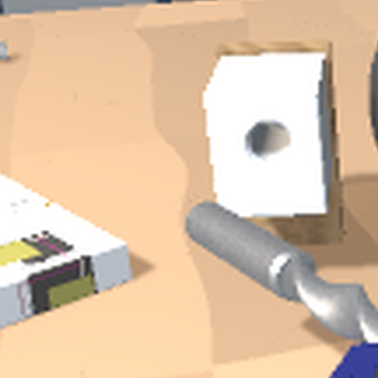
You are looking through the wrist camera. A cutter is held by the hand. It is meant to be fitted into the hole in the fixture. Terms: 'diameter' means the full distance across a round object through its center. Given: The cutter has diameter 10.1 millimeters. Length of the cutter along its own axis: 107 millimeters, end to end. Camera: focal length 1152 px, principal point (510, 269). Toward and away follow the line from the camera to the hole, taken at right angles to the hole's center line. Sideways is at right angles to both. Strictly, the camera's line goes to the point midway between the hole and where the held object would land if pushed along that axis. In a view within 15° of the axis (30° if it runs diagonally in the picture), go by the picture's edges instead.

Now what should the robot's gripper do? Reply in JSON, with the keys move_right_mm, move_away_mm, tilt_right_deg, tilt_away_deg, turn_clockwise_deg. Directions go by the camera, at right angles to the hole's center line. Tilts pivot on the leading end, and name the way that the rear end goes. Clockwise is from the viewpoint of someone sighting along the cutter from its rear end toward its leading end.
{"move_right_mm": 9.4, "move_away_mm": -7.7, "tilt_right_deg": -24, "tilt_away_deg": 18, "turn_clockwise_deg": 0}
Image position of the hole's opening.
(270, 144)
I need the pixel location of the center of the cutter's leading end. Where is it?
(205, 222)
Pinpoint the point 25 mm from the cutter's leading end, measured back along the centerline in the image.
(248, 248)
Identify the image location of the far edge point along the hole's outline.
(264, 162)
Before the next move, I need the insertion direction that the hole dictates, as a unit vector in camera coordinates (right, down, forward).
[-0.10, -0.44, 0.89]
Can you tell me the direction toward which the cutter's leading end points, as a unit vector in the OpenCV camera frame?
[-0.57, -0.25, 0.78]
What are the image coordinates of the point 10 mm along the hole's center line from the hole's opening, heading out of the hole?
(266, 158)
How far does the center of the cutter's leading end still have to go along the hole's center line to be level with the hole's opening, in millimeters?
Can't tell exactly at this size: roughly 36 to 67 mm. A closer look would help.
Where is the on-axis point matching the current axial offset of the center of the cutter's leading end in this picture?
(255, 204)
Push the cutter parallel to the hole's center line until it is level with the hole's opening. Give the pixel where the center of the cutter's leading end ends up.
(226, 159)
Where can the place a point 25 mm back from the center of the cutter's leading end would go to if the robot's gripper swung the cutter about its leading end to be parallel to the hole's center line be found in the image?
(188, 271)
